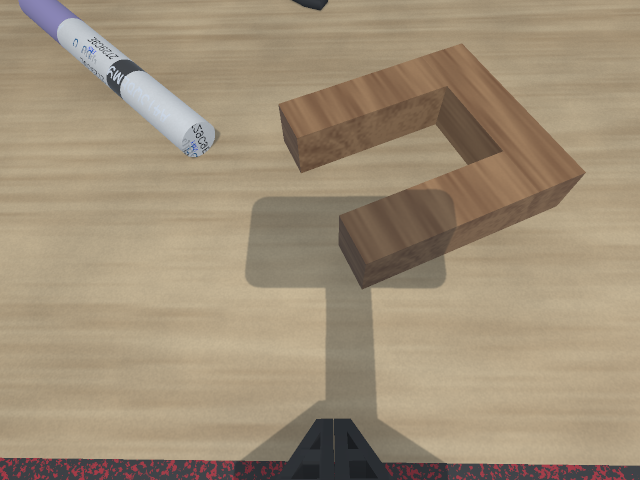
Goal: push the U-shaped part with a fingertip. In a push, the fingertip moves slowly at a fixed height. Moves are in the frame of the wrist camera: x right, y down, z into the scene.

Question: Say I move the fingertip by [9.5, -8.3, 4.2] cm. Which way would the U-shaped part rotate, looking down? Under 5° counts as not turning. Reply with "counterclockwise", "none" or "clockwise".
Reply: counterclockwise

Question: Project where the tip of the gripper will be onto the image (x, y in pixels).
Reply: [580, 168]

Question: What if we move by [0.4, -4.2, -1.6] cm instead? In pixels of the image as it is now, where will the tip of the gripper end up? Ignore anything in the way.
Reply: [354, 297]

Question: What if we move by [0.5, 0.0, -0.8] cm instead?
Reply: [353, 454]
